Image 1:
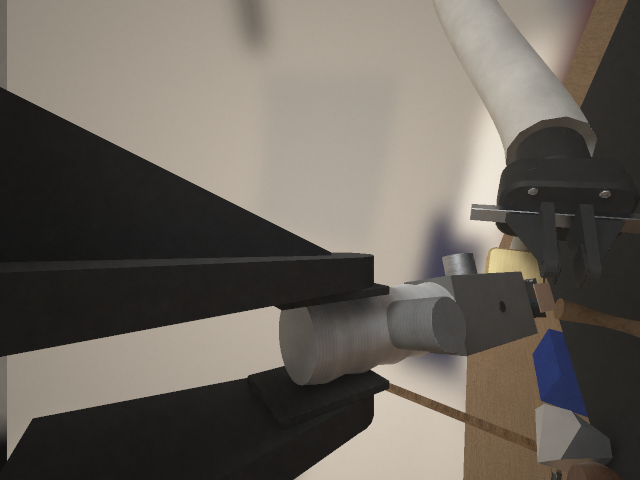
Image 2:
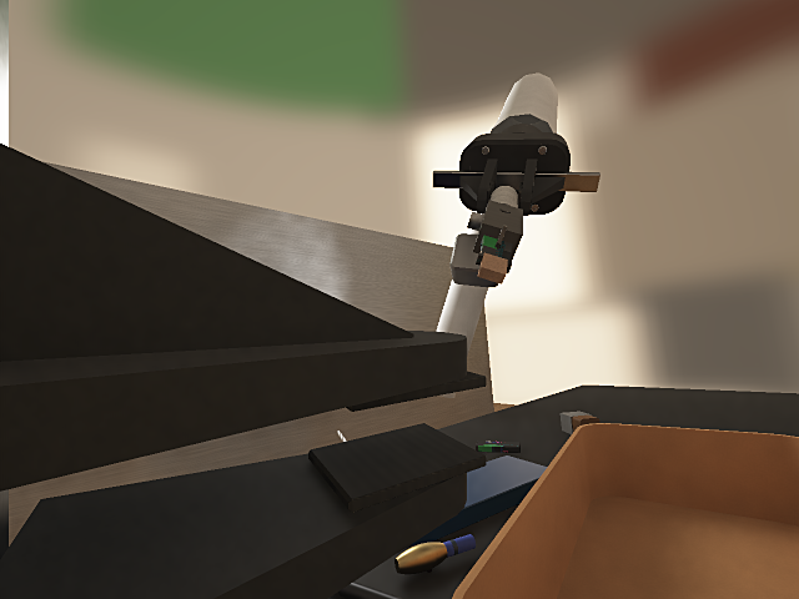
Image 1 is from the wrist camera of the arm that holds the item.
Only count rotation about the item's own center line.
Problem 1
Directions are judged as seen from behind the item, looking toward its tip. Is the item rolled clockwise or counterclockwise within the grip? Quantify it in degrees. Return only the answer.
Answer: 15° counterclockwise

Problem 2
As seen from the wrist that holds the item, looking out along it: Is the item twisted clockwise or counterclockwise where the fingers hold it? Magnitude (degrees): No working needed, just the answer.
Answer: 15° counterclockwise

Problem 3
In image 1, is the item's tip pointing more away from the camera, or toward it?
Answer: away

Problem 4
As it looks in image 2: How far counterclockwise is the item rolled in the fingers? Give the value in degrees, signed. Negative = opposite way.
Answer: -15

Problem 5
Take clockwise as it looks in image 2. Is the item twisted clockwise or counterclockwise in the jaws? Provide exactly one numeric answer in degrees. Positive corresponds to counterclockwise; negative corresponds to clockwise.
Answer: -15
